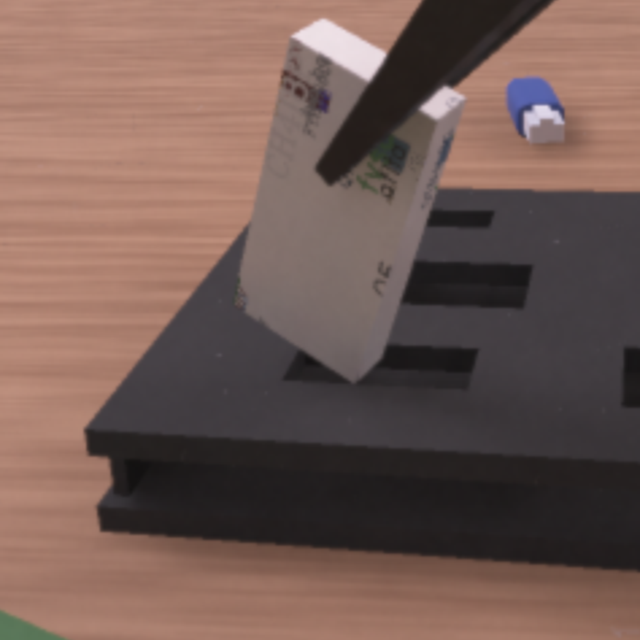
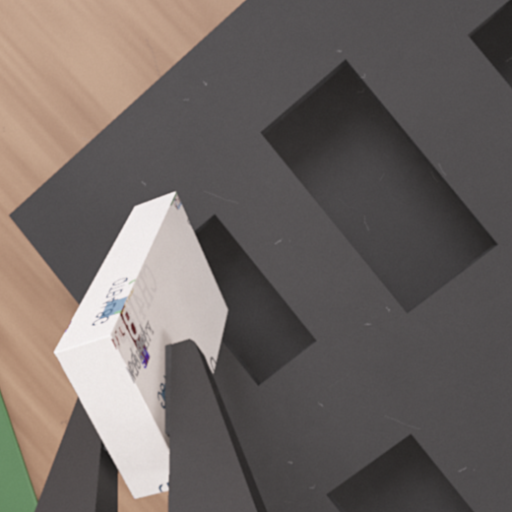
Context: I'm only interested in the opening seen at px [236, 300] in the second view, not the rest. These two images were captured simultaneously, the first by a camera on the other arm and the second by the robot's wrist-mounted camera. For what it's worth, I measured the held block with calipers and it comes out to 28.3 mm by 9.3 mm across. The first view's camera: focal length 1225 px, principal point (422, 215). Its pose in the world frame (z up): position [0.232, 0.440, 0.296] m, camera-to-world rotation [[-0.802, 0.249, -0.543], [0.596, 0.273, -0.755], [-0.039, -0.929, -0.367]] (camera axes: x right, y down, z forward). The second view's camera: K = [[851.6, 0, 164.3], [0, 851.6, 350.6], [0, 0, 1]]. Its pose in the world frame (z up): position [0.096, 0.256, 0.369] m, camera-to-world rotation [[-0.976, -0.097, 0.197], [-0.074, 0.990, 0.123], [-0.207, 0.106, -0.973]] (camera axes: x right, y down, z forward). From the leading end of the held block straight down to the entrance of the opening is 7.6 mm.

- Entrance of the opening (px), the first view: (382, 364)
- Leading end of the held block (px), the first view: (306, 331)
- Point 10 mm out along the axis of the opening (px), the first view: (379, 316)
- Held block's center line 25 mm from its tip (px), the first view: (333, 232)
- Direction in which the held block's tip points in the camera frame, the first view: [-0.25, 0.75, 0.61]
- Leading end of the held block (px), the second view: (182, 259)
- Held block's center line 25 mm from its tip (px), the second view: (162, 313)
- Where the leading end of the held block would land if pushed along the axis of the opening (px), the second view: (189, 259)
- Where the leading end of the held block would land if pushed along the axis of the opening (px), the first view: (309, 367)

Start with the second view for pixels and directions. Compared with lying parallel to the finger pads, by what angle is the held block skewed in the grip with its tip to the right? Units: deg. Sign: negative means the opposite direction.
0

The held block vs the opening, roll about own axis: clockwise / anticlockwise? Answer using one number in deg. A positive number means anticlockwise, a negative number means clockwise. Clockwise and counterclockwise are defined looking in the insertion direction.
-20

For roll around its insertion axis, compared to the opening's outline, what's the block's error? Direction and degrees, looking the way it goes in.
Clockwise 20°

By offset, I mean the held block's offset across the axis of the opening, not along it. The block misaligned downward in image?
No

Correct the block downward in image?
Yes

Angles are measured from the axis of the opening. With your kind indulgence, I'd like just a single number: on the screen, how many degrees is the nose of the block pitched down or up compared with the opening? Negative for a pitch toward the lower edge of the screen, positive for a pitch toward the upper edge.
+24°

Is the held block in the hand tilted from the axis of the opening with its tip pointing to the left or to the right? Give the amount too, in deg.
1 degree left

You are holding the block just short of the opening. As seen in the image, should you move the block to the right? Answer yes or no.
Yes

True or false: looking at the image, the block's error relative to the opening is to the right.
False

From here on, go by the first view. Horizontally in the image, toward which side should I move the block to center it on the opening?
The right.

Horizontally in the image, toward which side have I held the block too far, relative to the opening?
The left.
